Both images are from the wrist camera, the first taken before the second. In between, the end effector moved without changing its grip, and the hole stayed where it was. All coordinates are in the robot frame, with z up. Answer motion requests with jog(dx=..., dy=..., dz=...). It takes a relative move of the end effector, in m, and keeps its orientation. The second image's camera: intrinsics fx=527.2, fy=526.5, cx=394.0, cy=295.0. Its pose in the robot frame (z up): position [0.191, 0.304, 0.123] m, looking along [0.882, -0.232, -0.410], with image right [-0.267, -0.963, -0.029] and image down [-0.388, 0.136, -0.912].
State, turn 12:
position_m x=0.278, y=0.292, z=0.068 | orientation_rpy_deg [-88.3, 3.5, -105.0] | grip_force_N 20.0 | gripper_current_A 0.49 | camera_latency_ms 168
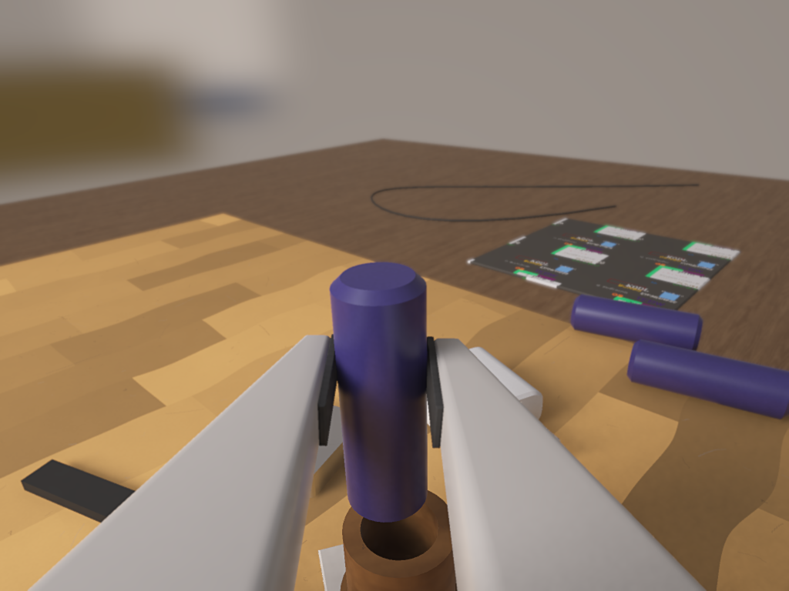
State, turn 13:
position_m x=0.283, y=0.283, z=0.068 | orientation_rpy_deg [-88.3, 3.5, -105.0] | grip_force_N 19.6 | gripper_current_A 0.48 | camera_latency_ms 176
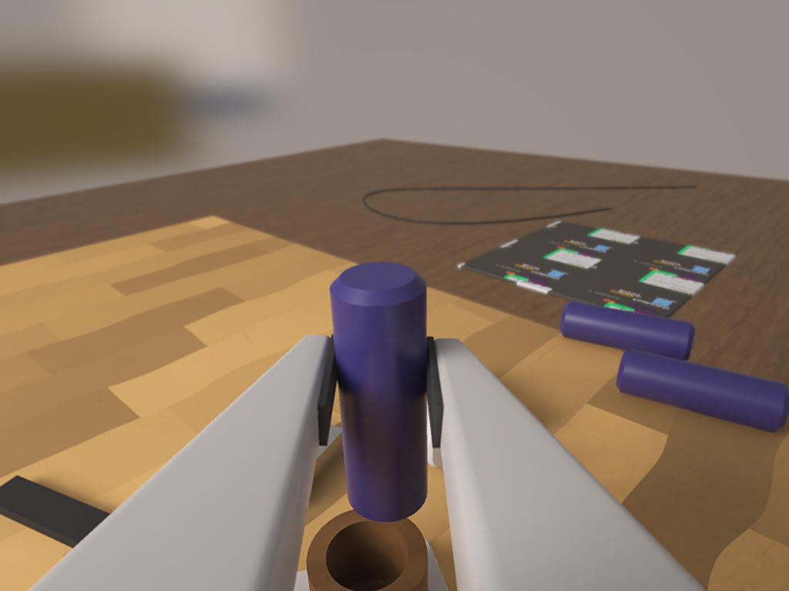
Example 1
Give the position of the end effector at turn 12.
x=0.278, y=0.292, z=0.068
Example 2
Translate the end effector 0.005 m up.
jog(dx=0.000, dy=0.000, dz=0.005)
